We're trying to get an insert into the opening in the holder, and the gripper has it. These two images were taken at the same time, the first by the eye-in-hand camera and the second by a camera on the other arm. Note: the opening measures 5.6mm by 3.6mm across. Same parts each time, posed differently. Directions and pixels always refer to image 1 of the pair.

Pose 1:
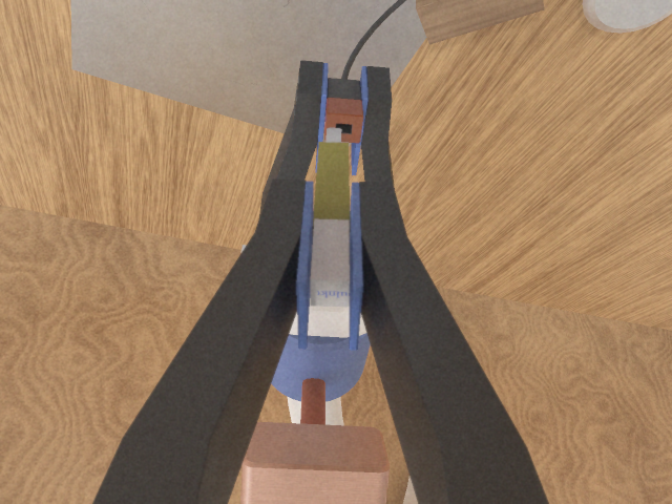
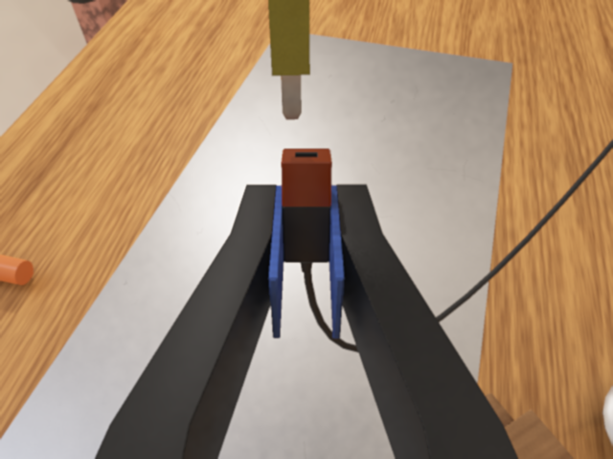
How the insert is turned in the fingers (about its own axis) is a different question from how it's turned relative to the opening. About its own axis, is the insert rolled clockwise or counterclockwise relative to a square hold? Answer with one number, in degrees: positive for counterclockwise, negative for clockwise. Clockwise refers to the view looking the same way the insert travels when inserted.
0
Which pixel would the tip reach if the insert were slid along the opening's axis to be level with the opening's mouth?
(334, 118)
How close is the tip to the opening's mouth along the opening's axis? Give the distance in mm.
9 mm

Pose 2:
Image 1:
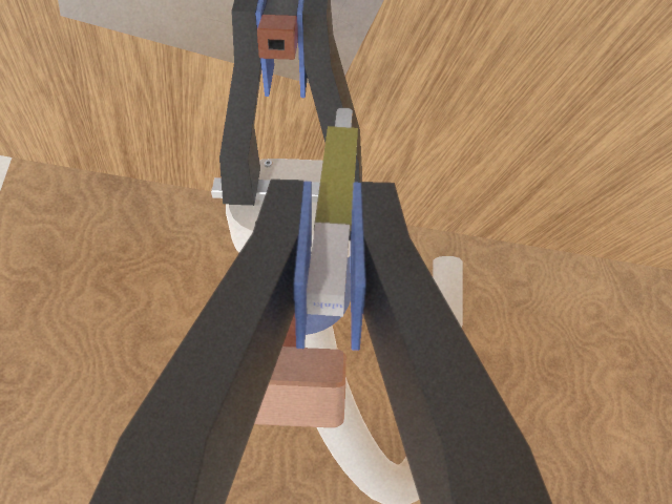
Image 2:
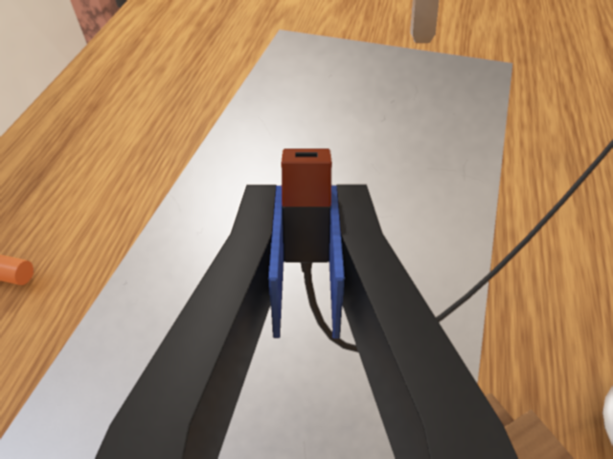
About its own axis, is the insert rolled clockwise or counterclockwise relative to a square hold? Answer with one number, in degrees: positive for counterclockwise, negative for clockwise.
0
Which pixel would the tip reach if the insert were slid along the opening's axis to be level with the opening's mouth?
(346, 69)
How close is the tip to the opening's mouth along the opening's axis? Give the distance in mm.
30 mm

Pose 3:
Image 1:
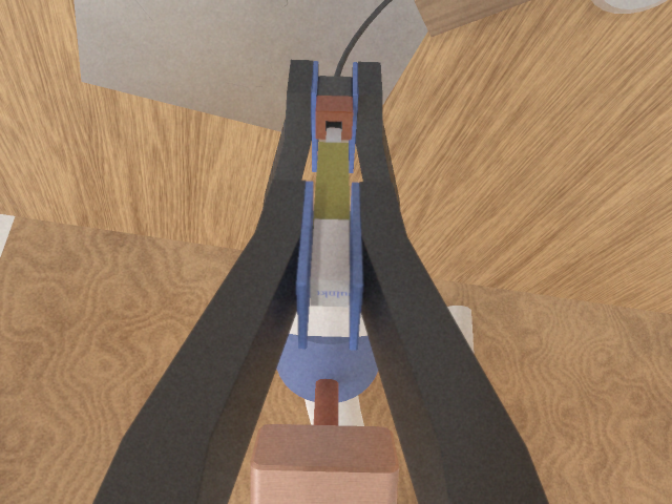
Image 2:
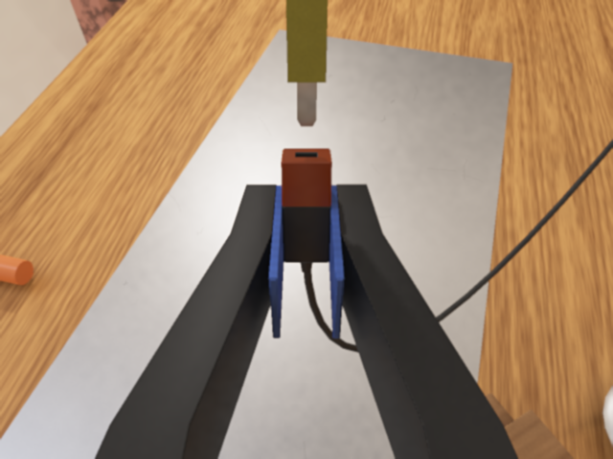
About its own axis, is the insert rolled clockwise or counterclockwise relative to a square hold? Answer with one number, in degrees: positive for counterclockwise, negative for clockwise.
0
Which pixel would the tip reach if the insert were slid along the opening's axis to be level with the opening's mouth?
(334, 120)
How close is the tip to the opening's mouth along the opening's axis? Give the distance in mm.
7 mm

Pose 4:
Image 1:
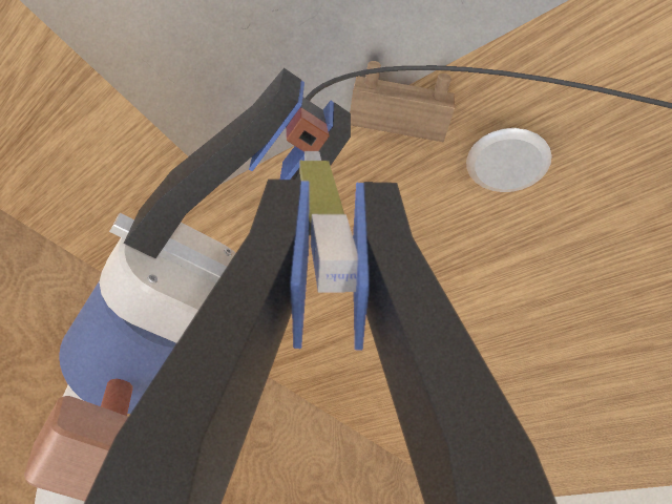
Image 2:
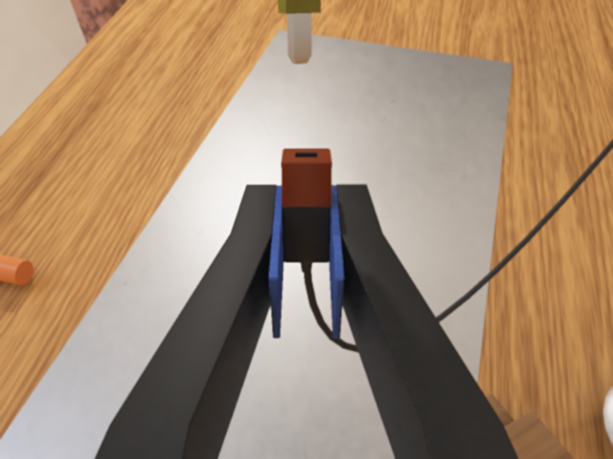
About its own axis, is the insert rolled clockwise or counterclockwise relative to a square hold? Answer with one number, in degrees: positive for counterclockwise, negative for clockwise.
-2
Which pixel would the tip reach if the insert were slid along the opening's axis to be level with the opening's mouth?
(308, 130)
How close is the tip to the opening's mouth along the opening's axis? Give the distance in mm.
23 mm

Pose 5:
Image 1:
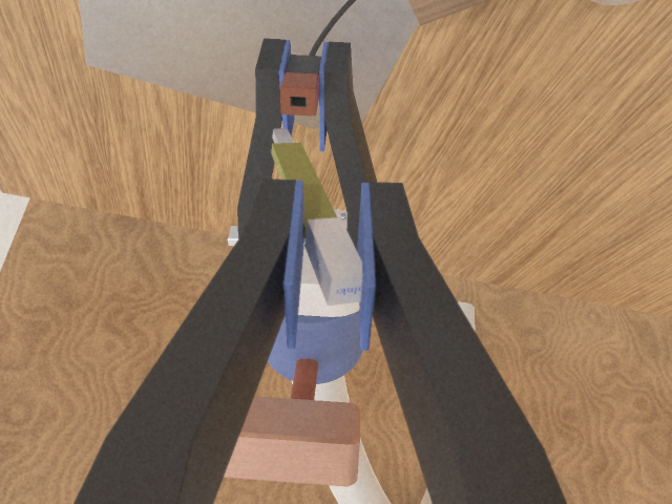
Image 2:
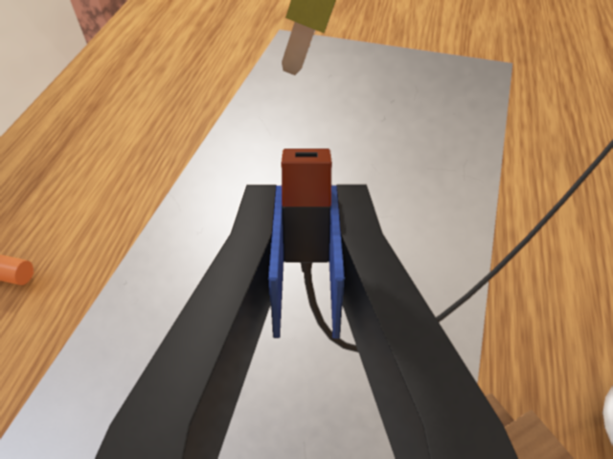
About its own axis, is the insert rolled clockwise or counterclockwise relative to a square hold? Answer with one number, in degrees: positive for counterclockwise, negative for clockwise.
-6
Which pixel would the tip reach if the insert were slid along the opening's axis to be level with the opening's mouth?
(287, 102)
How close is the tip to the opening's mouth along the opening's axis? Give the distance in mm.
22 mm
